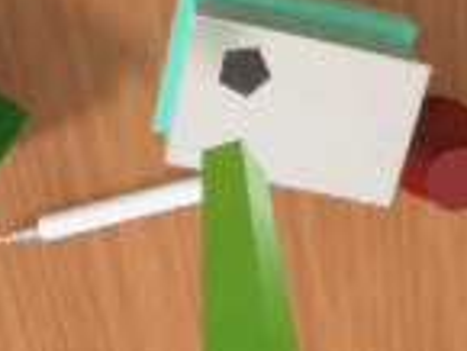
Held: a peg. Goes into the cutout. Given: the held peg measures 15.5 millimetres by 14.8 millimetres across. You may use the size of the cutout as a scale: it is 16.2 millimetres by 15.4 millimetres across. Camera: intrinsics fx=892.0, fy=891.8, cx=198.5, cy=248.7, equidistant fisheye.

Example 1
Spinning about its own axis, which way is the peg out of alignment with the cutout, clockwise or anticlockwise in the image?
It's out anticlockwise.
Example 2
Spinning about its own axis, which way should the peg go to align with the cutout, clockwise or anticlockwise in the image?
It should go clockwise.
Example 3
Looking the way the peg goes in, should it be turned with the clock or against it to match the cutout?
With it
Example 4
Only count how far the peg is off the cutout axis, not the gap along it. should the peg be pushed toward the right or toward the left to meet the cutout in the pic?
toward the right
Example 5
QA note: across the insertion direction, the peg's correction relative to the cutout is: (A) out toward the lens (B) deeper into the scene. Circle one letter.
A
